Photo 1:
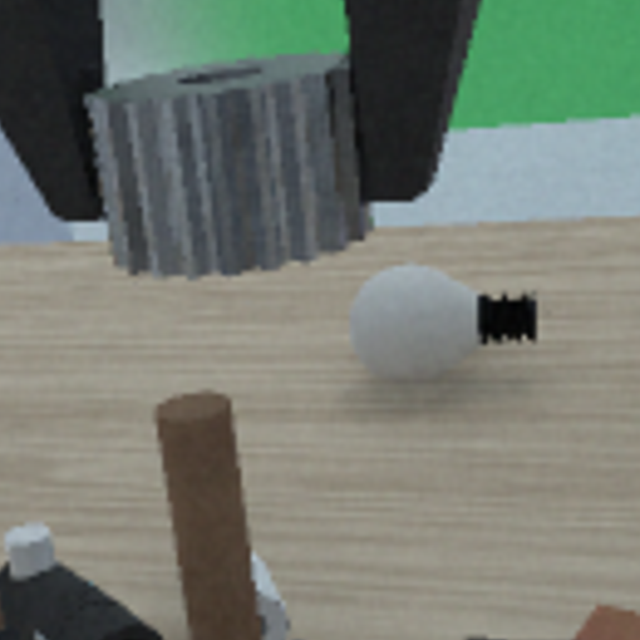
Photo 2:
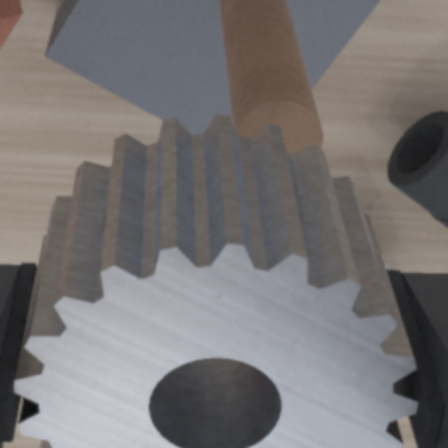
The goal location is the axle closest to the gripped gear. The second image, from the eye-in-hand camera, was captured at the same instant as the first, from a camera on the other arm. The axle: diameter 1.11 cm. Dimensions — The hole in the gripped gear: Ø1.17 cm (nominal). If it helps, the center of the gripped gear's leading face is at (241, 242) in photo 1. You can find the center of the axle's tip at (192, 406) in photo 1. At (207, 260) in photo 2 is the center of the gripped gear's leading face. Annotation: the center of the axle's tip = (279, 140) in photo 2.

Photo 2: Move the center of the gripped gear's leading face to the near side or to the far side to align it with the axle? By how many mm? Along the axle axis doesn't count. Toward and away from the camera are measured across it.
0.6 mm to the near side
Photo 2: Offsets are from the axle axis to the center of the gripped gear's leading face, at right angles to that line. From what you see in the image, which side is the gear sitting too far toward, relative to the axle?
The left
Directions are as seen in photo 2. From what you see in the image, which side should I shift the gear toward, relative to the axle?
The right
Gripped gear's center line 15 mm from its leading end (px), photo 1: (227, 129)
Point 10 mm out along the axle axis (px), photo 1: (182, 339)
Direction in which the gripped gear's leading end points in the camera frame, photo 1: [0.14, 0.91, 0.39]
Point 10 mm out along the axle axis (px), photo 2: (287, 182)
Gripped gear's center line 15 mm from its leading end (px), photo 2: (212, 355)
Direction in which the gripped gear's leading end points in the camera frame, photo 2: [0.01, -0.51, 0.86]
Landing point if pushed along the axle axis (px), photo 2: (201, 153)
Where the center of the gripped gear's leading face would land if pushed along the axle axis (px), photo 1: (261, 400)
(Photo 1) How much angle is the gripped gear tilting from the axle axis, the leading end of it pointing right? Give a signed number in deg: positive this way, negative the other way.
0
